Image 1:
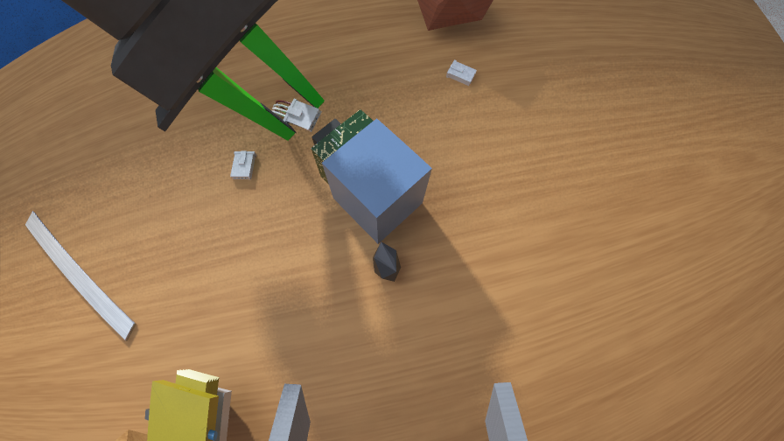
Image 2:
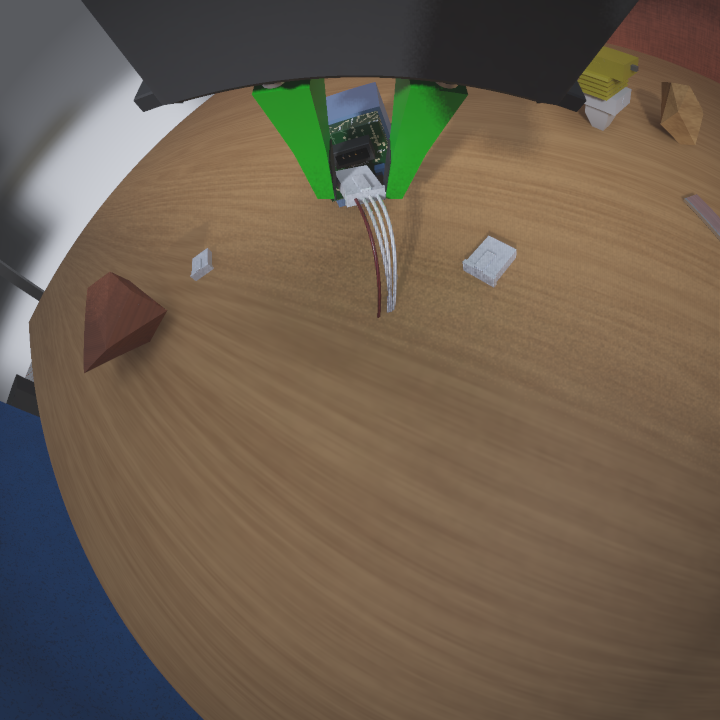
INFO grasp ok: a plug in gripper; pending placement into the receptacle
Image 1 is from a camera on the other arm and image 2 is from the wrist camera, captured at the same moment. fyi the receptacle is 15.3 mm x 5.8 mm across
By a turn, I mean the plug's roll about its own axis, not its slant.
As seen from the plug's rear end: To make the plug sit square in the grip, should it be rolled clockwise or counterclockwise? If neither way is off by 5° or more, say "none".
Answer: none
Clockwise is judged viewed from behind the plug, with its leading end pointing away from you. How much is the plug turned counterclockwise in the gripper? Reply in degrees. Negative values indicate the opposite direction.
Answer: 1
